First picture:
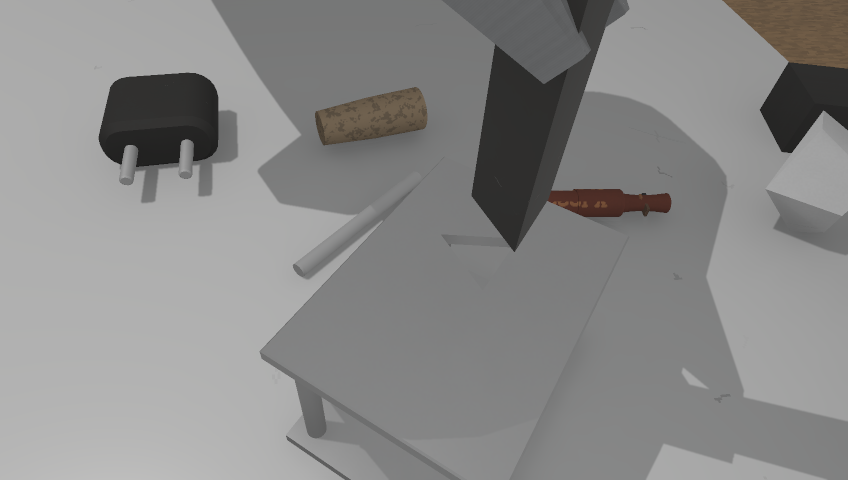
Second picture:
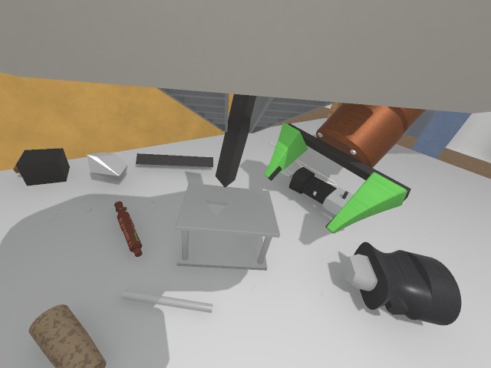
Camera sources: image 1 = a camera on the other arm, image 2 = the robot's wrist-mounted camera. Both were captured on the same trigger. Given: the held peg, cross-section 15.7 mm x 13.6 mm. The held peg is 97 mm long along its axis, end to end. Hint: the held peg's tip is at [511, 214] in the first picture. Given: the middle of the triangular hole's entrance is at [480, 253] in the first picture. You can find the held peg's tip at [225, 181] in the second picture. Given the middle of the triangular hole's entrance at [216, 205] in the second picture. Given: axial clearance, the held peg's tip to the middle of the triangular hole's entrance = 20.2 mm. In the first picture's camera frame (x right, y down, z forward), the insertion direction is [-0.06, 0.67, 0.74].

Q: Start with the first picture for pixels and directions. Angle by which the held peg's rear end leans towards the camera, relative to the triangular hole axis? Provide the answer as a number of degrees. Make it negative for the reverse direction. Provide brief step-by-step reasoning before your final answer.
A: If it were straight, the held peg would be seen about 46° from end-on
It's seen about 40° from end-on
Its rear end leans 46 - 40 = 6° nearer to the camera, so its tip points further from the camera
Answer: 6

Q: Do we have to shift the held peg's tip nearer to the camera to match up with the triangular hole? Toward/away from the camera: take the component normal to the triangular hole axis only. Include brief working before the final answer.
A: The first picture: tip at [511, 214], triangular hole at [480, 253]
The second picture: tip at [225, 181], triangular hole at [216, 205]
Let g be the gap along the axis, d the offset away from the first picture's camera, and s the offset to the right in the first picture
s ≈ 4.6 mm
In the first picture it looks 8.8 mm out along the axis: 0.66 g + 0.75 d - 0.02 s = 8.8
In the second picture it looks 19.3 mm out along the axis: 0.76 g - 0.2 d + 0.62 s = 19.3
Solving: g = 20.1 mm, d = -5.8 mm
Answer: no

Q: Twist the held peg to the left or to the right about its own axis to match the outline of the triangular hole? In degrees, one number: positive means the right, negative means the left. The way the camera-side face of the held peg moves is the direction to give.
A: 0
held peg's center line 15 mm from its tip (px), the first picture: [525, 161]
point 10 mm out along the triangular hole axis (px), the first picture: [486, 224]
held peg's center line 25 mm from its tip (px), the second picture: [232, 151]
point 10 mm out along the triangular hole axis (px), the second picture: [217, 196]
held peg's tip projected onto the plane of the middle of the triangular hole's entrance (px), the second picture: [222, 201]
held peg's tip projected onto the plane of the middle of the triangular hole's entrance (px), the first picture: [495, 277]

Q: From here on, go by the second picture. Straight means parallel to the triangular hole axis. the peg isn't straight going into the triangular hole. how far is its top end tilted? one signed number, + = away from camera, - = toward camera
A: +2°
